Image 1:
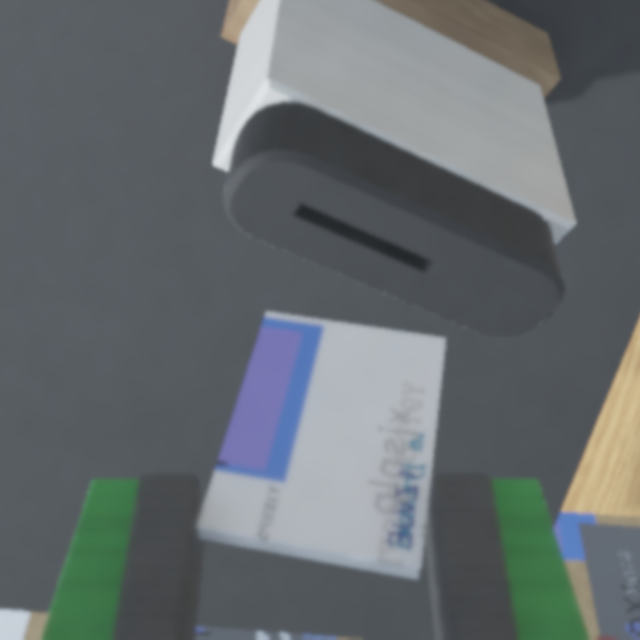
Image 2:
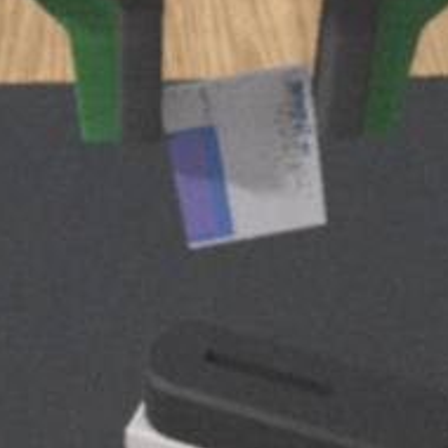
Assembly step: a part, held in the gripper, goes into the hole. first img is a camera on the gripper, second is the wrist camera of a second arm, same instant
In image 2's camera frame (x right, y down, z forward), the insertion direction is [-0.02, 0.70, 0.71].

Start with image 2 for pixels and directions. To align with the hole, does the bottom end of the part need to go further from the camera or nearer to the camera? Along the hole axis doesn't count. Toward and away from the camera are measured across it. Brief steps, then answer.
Image 2: leading end at [256, 232], hole at [267, 373]
Image 1: leading end at [354, 329], hole at [364, 238]
Let g be the gap along the axis, d the offset away from image 2's camera, and s the offset to the right in image 2
s ≈ -2.9 mm
In image 2 it looks 24.4 mm out along the axis: 0.69 g + 0.72 d + 0.01 s = 24.4
In image 1 it looks 11.9 mm out along the axis: 0.68 g - 0.72 d + 0.14 s = 11.9
Solving: g = 26.8 mm, d = 8.2 mm
Answer: Nearer
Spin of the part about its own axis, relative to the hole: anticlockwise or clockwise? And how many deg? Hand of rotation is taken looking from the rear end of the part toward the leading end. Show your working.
Across its leading end, its midline runs from [189, 245] to [324, 220]
Matched to the hole, that would run from [194, 223] to [322, 242]
So it's rolled about 28° anticlockwise
Answer: 28° anticlockwise
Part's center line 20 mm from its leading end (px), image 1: [327, 457]
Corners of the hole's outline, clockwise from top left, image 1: [301, 203], [434, 261], [425, 272], [292, 215]
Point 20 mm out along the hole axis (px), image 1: [364, 334]
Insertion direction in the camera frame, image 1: [0.05, -0.59, 0.80]
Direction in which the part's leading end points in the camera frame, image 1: [0.19, -0.57, 0.80]
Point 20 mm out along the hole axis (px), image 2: [271, 293]
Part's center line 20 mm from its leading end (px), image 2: [242, 139]
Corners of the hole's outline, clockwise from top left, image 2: [207, 349], [334, 386], [328, 397], [201, 360]
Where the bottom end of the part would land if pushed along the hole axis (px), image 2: [252, 341]
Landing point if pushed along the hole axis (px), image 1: [356, 198]
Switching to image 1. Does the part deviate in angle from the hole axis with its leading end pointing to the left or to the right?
Right
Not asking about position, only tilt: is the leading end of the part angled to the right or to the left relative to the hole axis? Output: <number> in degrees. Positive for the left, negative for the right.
-8
